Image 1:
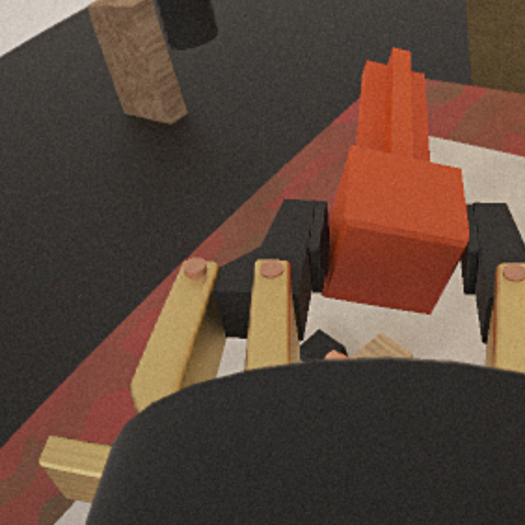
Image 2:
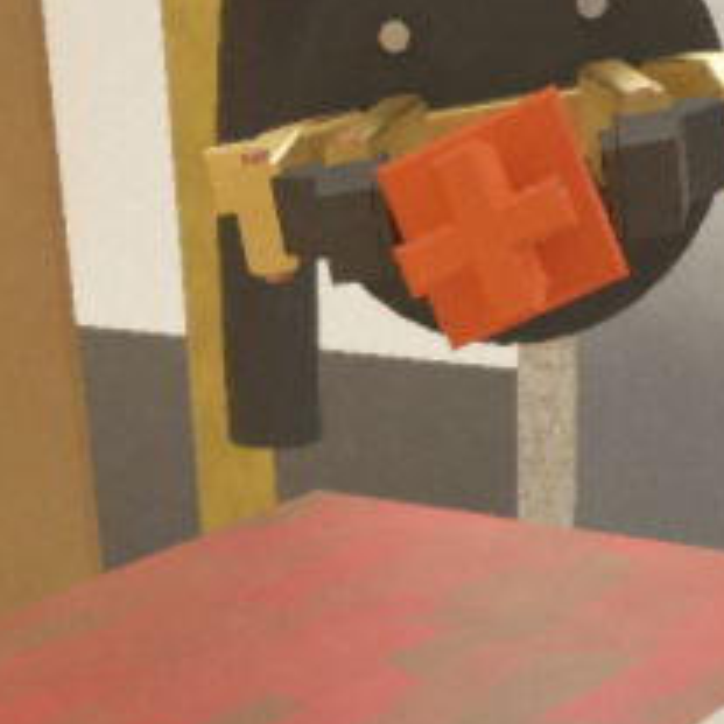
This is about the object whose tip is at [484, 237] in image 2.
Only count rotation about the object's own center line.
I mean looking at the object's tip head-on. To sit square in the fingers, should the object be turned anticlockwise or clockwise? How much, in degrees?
15° clockwise
